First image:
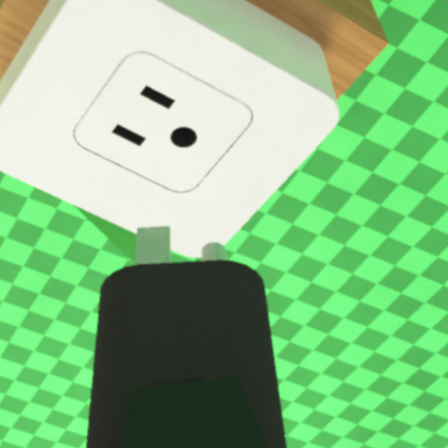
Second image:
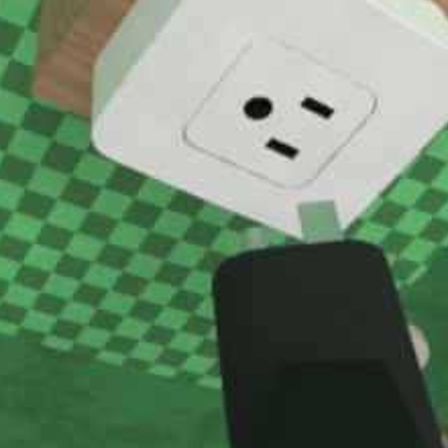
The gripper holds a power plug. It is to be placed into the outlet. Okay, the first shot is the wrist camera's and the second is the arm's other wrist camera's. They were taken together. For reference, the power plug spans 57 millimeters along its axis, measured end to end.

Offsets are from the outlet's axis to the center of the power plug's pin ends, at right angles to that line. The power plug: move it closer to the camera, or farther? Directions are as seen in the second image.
Farther
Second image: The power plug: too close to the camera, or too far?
Too close
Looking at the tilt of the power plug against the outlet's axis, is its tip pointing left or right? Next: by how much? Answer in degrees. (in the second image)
right, 1 deg
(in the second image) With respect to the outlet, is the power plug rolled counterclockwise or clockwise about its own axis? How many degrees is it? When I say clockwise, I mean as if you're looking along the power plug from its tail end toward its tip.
counterclockwise, 37 deg
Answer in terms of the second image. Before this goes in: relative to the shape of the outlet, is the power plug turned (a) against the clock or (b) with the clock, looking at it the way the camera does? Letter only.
a
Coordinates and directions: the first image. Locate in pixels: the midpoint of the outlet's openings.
(162, 126)
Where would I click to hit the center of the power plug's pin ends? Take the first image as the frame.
(183, 250)
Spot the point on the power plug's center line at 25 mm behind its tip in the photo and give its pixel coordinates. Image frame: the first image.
(185, 360)
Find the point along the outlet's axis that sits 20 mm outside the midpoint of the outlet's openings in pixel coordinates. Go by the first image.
(159, 184)
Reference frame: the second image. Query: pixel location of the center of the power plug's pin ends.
(285, 231)
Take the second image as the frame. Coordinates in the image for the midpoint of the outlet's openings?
(280, 119)
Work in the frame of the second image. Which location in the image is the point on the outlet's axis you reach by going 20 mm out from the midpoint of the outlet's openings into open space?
(296, 182)
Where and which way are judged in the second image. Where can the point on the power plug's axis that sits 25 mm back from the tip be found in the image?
(308, 342)
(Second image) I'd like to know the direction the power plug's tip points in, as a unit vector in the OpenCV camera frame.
[-0.14, -0.55, 0.83]
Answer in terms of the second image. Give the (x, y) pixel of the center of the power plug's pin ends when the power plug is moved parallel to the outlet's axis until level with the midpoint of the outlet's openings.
(258, 109)
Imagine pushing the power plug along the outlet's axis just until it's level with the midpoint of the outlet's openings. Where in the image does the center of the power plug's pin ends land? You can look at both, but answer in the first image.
(183, 136)
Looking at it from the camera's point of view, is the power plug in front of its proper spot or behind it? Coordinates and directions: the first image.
behind
